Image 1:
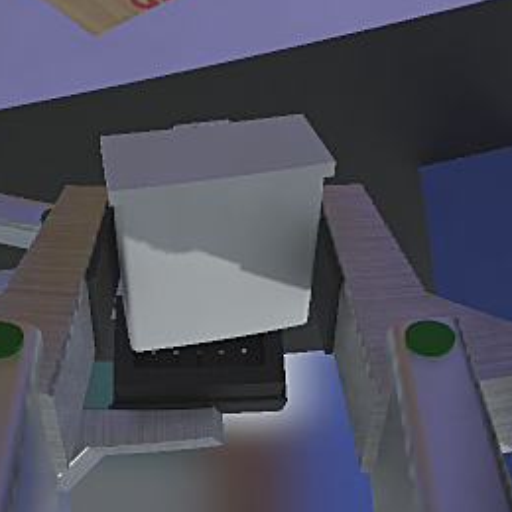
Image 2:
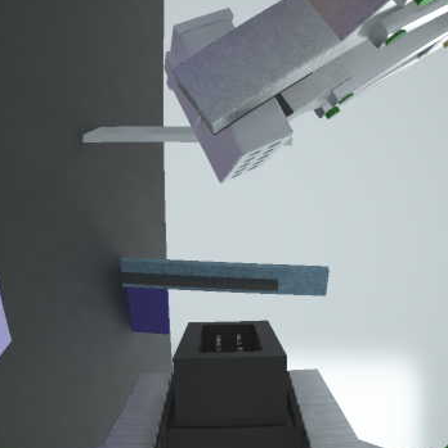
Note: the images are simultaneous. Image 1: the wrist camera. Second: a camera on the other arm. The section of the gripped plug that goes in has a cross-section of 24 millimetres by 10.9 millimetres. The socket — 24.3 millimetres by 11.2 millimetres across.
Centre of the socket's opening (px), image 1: [198, 339]
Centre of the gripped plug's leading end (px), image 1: [213, 312]
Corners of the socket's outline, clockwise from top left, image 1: [133, 312], [262, 310], [265, 365], [132, 367]
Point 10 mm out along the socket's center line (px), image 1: [197, 324]
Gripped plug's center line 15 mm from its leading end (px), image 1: [214, 231]
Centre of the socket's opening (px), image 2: [228, 336]
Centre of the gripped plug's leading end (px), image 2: [253, 161]
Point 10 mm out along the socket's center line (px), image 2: [227, 285]
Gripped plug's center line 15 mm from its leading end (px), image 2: [220, 97]
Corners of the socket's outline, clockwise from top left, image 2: [202, 325], [253, 323], [263, 351], [195, 352]
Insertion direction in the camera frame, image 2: [0.02, 1.00, 0.01]
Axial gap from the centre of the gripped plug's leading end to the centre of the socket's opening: 34.1 mm
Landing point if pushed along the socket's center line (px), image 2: [257, 333]
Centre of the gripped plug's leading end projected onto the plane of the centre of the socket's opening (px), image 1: [211, 368]
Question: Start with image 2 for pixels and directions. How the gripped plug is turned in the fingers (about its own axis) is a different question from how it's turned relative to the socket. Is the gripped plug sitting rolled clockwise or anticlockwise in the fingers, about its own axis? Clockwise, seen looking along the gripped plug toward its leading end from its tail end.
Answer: Anticlockwise
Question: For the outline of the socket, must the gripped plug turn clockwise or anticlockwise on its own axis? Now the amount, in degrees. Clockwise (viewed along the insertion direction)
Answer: 10.9 degrees clockwise
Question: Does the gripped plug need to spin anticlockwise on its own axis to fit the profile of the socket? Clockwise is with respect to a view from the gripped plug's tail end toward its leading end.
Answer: No
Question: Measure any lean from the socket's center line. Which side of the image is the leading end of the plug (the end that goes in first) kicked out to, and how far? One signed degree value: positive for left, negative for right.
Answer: -24.8°
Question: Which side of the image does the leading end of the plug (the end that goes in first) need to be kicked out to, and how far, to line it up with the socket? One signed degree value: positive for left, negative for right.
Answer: 24.8°
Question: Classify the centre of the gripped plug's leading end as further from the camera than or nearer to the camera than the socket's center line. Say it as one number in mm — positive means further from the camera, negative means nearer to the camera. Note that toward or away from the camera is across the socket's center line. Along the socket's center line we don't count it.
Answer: 2.5
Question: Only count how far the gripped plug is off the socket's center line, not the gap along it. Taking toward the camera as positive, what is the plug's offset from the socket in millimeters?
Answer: -2.5 mm
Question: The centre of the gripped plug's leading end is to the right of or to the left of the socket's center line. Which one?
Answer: Right
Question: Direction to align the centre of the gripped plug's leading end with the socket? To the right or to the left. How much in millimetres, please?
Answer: 5.7 mm left
